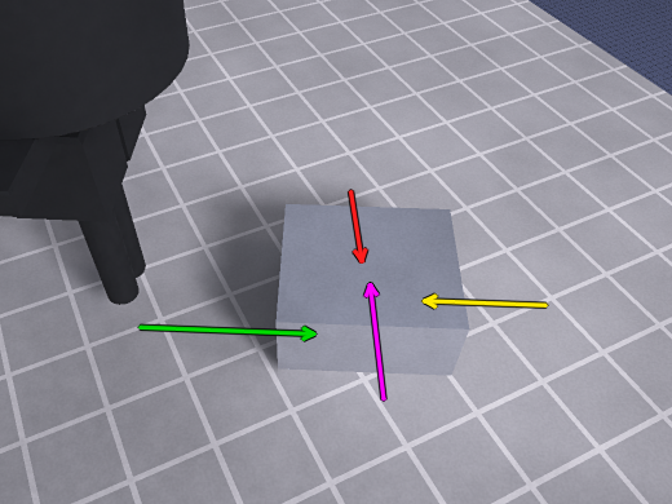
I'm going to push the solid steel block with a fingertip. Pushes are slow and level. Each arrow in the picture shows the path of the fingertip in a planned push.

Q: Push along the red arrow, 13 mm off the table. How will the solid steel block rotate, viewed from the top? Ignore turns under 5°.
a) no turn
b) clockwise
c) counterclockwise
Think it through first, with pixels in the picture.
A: The push goes from (350, 191) to (361, 260).
In the picture, it goes mostly down.
The center of mass is at (366, 287).
The push's line passes through the center of mass.
Pushing down, through the center of mass, slides it with almost no turn.
Answer: a
